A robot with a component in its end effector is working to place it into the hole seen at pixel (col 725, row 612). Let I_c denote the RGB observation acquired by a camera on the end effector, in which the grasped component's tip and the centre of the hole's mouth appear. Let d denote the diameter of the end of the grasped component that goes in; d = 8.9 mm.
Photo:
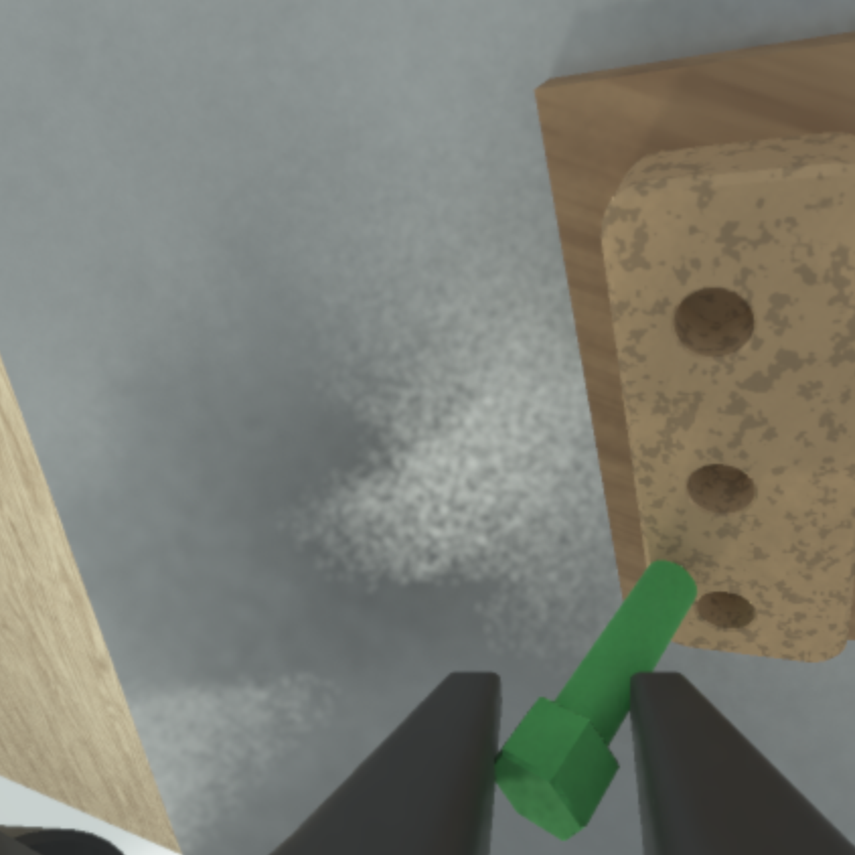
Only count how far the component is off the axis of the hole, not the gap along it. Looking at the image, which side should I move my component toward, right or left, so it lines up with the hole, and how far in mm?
Right, 9 mm
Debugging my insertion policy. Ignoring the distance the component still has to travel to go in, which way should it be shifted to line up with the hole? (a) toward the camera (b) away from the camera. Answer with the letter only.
b
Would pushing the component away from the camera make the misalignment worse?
No
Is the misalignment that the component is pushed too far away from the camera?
No
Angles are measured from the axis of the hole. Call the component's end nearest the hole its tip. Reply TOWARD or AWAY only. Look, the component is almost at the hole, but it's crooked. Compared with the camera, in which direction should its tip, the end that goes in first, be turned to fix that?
TOWARD
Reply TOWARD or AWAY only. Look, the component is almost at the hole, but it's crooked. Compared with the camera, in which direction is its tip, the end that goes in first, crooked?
AWAY
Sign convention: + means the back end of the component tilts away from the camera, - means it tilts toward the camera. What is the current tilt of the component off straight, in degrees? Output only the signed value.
-4
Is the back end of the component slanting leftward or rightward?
It slants leftward.
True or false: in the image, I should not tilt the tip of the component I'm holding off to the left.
False
